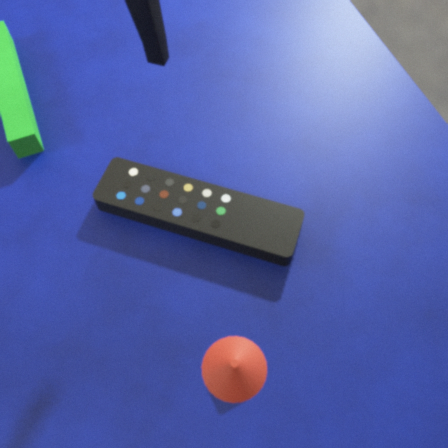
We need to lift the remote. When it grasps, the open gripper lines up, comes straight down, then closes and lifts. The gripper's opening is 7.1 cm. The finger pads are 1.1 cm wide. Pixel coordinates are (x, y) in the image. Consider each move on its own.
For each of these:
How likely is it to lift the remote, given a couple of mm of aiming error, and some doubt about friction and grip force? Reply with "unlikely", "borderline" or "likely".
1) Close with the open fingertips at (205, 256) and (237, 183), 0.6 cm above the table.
likely
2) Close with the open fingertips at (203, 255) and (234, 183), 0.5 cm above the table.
likely
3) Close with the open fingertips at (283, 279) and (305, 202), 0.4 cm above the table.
likely
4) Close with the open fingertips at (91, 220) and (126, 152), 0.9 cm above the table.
likely
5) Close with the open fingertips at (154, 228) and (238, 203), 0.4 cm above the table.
unlikely
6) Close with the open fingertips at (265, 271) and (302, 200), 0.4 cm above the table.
likely
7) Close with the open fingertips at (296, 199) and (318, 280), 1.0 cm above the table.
unlikely
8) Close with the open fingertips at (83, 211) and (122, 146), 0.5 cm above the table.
unlikely
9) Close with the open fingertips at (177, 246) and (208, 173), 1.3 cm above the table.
likely
